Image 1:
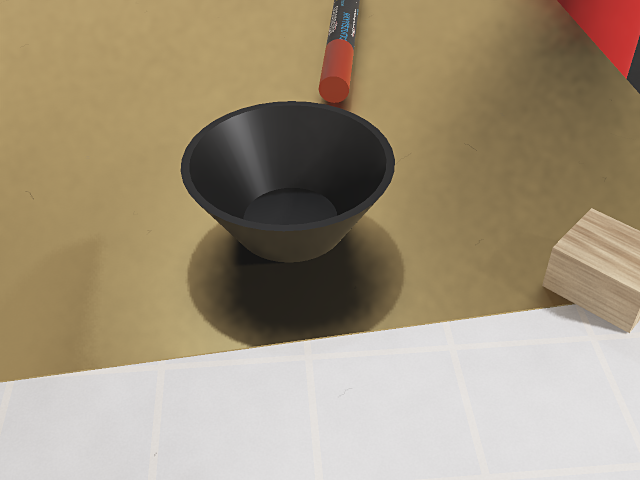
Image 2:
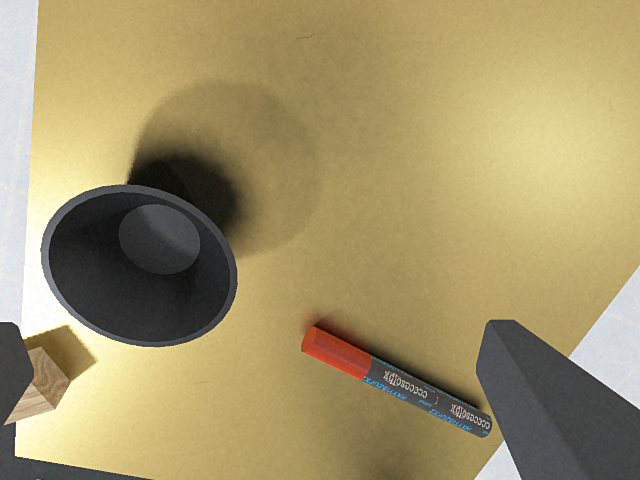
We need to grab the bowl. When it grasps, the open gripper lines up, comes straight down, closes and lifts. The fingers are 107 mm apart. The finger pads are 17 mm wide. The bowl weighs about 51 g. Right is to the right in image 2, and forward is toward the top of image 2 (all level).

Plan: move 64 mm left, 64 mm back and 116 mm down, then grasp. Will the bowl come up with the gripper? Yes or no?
Yes

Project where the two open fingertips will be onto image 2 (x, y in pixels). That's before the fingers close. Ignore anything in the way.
(54, 293) and (264, 292)
